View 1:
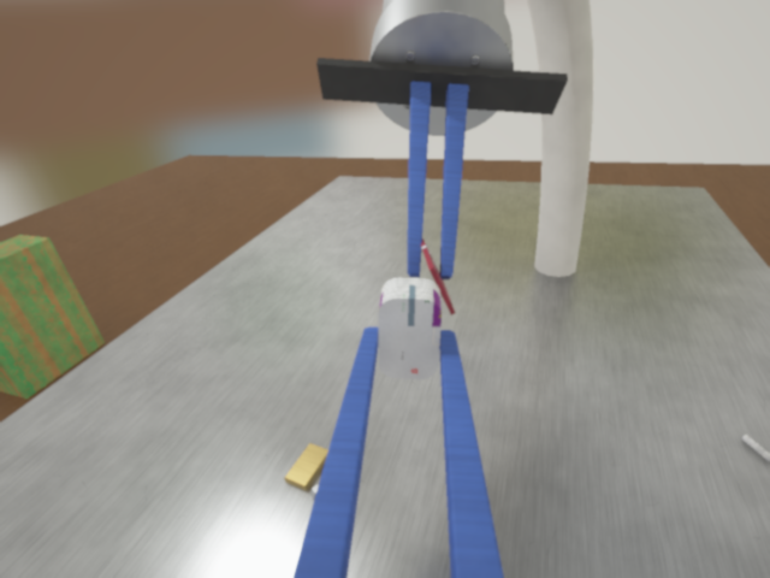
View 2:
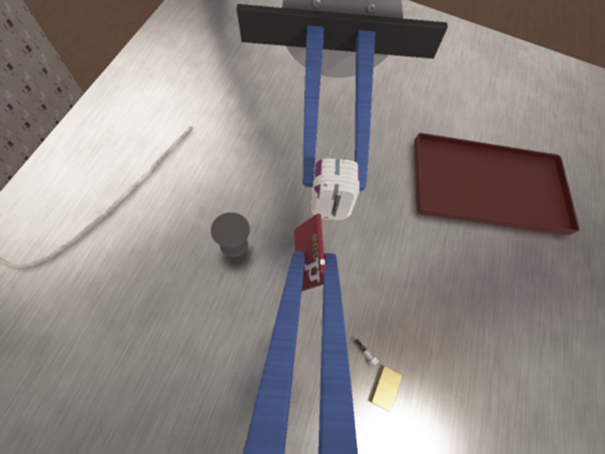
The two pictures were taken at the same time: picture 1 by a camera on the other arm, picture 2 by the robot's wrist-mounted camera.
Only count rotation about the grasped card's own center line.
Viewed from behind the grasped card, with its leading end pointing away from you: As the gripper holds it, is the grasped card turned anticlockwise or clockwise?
Clockwise
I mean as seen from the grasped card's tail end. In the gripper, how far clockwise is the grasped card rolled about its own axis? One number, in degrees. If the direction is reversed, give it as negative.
29
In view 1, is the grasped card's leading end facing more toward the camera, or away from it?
Toward
